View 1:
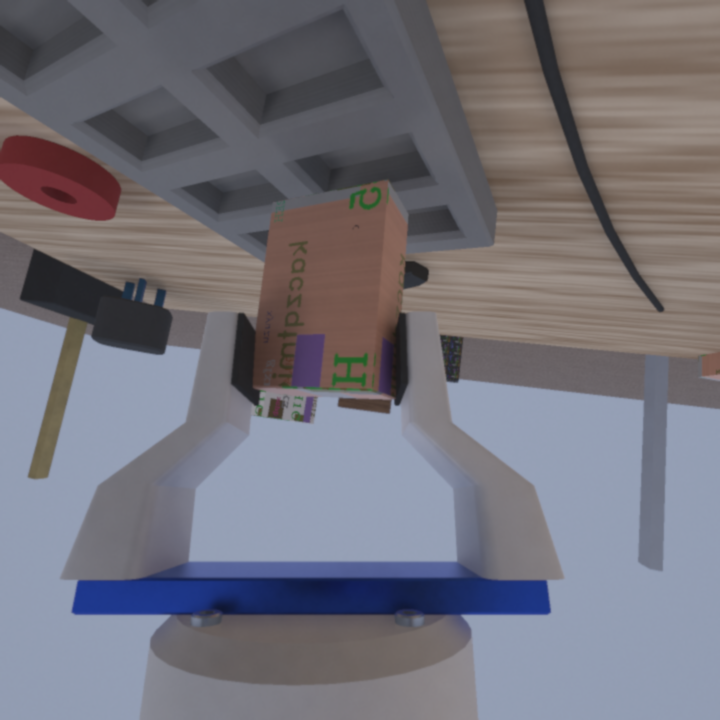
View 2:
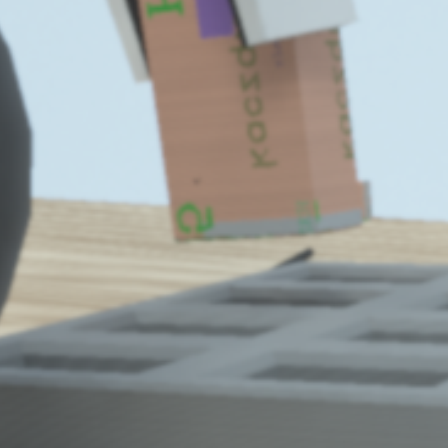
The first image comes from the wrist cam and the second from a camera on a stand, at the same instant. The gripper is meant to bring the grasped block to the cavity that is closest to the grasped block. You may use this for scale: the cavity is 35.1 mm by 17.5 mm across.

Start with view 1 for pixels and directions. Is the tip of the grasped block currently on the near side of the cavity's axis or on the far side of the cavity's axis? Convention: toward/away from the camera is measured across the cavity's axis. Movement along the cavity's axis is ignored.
Near side
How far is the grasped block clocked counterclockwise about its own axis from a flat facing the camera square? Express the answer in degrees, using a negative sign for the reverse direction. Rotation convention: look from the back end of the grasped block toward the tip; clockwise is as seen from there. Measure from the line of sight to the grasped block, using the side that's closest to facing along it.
30
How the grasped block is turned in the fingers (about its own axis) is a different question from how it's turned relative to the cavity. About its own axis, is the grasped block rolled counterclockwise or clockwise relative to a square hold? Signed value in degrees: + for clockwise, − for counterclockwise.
-24
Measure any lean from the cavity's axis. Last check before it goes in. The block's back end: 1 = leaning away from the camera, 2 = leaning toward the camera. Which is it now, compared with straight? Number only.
2
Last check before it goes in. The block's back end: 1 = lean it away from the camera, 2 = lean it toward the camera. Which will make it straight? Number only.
1
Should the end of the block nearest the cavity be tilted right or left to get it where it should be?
right
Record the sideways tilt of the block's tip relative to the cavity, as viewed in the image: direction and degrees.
Left, 3°
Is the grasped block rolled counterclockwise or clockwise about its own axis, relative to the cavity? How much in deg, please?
4 deg clockwise
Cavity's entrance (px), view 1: [360, 173]
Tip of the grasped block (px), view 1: [340, 206]
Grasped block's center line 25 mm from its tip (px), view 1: [331, 295]
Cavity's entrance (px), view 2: [283, 296]
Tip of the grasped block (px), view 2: [269, 234]
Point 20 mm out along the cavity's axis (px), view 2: [275, 195]
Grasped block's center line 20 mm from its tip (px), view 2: [255, 129]
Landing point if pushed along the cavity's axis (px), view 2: [274, 300]
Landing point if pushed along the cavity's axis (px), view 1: [347, 163]
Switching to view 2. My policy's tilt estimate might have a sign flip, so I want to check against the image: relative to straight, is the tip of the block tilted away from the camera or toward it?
The tip is tilted toward the camera.
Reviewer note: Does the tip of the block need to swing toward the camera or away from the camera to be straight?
The tip needs to swing 2° away from the camera.
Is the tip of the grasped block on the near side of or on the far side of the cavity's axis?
Near side
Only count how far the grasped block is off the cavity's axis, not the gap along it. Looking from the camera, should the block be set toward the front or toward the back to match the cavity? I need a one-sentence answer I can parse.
It should be set toward the back.
